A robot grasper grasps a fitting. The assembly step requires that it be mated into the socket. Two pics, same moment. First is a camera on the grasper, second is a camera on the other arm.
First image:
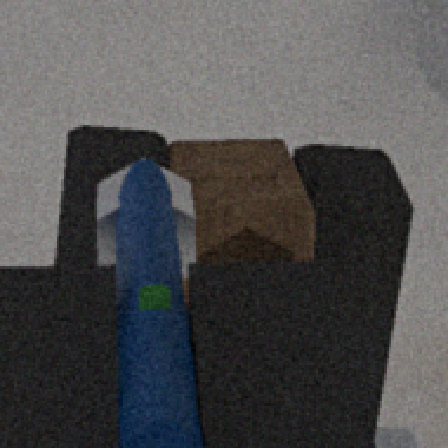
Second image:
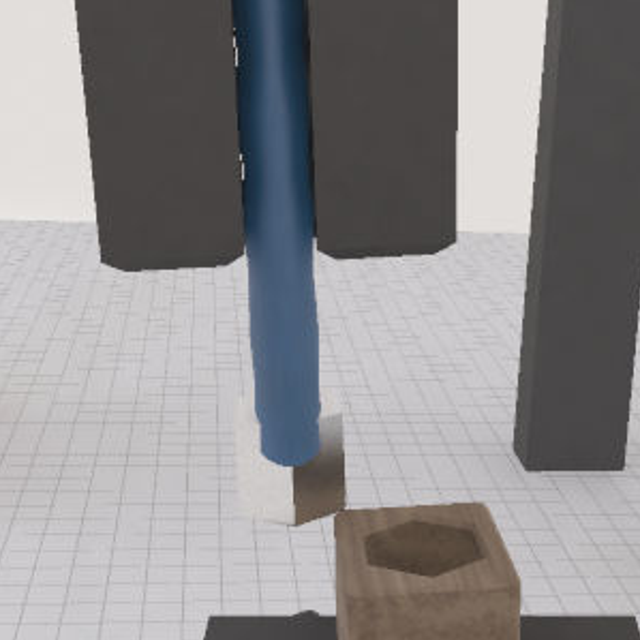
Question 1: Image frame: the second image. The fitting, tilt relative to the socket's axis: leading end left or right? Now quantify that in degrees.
Right, 1 degree
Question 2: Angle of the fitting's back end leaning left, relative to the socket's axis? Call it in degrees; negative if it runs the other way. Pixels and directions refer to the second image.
+1
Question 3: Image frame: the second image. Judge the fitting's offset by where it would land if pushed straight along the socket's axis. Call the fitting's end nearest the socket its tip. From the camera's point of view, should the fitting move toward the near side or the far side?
Toward the near side.
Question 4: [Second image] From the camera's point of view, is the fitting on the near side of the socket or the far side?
The far side.
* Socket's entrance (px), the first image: (246, 280)
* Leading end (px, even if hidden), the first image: (143, 206)
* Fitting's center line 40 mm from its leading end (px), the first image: (155, 387)
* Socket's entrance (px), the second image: (422, 543)
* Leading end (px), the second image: (292, 502)
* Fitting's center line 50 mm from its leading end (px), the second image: (268, 23)
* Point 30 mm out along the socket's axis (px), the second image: (420, 247)
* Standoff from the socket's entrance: 0.6 mm
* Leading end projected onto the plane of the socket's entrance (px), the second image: (292, 507)
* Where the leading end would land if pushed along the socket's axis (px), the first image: (143, 204)
